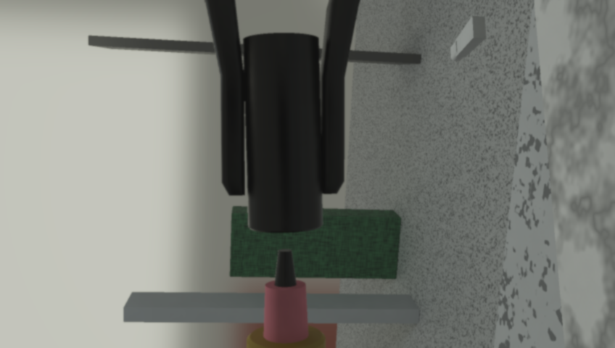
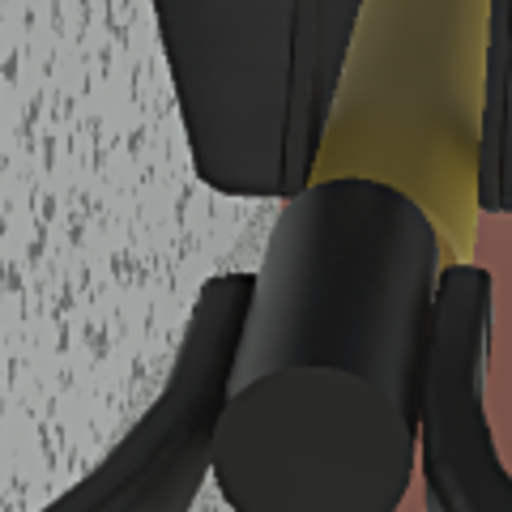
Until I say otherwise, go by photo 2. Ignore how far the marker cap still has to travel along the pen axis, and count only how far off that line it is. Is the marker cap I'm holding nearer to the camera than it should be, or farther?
It's nearer than it should be.

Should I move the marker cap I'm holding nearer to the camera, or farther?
I should move it farther.
